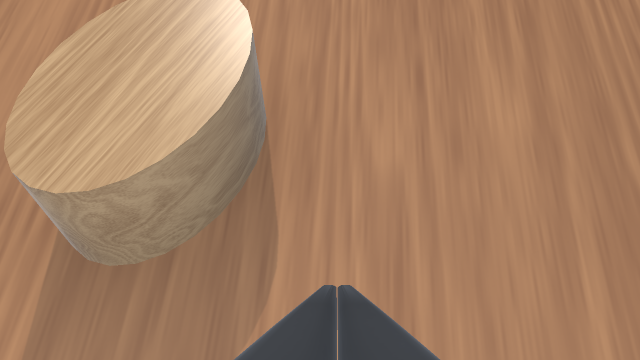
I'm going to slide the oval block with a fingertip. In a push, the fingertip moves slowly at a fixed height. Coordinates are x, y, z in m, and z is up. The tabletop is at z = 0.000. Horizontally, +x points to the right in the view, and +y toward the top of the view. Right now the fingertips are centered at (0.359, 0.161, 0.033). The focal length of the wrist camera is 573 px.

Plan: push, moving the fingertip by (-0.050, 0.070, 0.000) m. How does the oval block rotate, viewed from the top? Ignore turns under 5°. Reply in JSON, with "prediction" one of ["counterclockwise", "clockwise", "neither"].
{"prediction": "counterclockwise"}

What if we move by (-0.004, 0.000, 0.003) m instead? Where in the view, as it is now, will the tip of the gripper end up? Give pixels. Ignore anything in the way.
(318, 291)
